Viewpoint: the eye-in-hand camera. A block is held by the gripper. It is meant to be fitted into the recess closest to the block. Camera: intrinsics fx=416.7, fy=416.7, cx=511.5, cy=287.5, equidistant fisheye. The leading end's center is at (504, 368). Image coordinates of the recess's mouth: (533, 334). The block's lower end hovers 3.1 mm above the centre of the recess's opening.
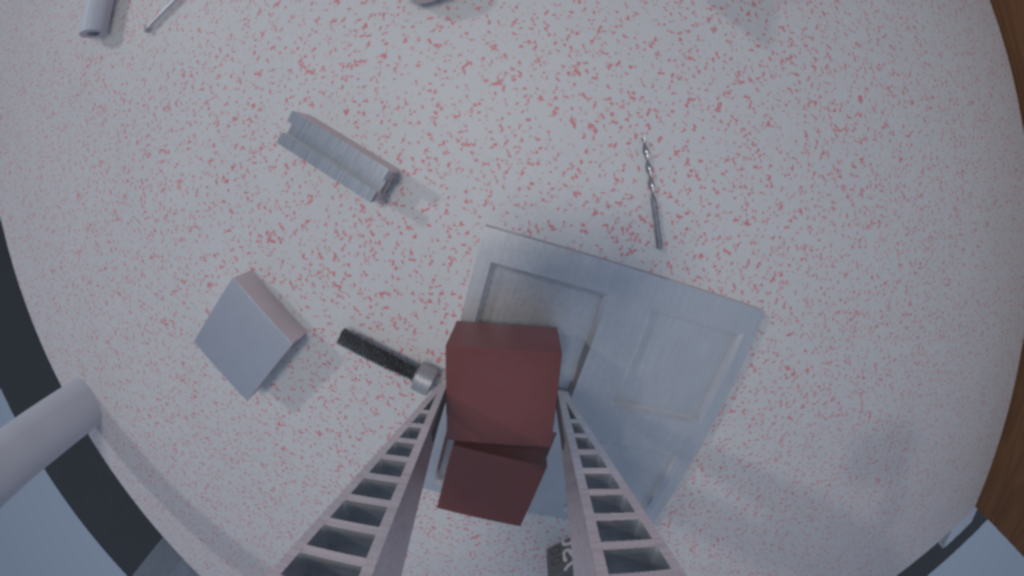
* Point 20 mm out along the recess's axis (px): (534, 351)
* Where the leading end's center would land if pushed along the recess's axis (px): (504, 366)
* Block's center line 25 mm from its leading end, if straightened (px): (502, 394)
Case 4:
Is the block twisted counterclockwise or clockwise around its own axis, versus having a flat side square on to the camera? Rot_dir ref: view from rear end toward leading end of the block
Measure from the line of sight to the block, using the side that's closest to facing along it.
Counterclockwise
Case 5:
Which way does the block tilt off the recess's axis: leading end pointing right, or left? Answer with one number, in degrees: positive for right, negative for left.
0.7
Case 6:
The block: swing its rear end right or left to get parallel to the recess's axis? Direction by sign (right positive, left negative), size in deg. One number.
0.7
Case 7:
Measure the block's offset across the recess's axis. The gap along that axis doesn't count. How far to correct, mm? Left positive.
-13.8 mm
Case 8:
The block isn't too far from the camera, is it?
Yes, it is.
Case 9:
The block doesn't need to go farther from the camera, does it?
No, it doesn't.
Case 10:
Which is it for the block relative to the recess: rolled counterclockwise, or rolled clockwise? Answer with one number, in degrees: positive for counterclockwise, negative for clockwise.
12.4
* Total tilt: 0.8°
